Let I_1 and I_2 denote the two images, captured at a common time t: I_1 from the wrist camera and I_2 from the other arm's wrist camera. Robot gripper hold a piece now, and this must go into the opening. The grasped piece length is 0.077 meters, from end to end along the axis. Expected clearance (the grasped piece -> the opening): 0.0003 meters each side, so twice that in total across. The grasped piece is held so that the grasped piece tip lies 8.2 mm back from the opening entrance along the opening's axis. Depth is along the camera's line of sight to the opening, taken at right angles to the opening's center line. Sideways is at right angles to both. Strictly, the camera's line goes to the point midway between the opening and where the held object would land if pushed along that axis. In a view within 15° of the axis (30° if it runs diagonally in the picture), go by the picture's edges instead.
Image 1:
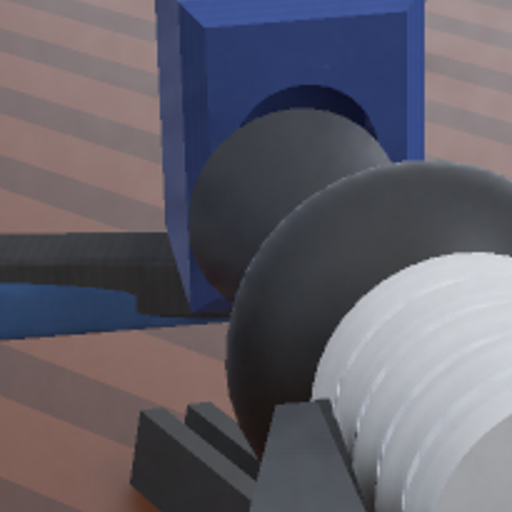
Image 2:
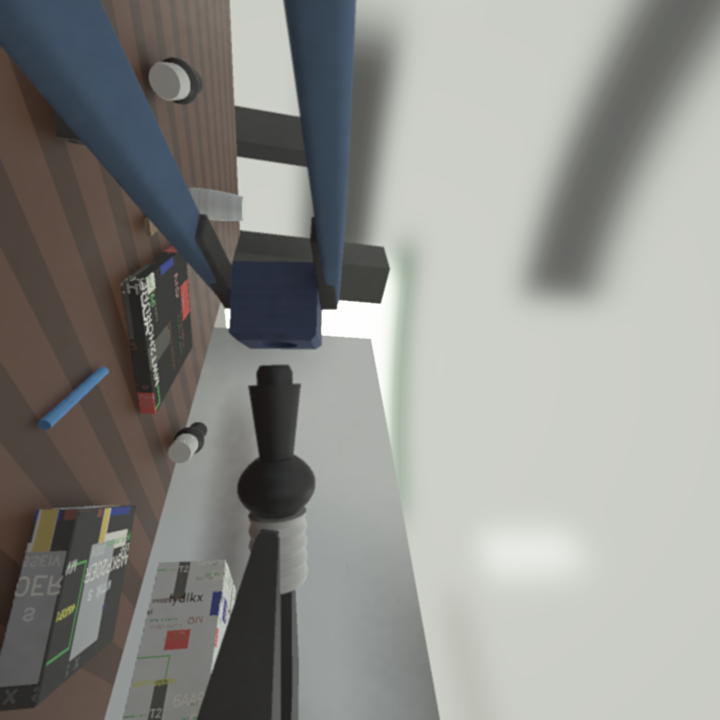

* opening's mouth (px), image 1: (304, 156)
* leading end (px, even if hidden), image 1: (275, 194)
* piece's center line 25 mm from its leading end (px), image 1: (349, 276)
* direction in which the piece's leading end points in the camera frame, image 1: [-0.12, -0.36, 0.92]
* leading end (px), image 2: (274, 365)
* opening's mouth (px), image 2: (279, 344)
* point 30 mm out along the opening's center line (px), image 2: (276, 425)
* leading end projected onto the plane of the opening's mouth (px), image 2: (275, 342)
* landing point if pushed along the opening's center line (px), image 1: (263, 166)
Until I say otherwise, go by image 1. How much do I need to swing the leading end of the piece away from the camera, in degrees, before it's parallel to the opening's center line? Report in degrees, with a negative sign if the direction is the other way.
0
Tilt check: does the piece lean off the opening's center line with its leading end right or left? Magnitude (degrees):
6° left
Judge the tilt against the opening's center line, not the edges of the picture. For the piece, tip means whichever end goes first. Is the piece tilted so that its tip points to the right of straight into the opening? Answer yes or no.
no
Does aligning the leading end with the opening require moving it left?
no
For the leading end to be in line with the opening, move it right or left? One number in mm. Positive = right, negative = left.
4
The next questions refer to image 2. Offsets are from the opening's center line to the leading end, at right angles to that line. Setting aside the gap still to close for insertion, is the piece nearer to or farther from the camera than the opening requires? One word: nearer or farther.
nearer
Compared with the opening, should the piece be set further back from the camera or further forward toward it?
Further back
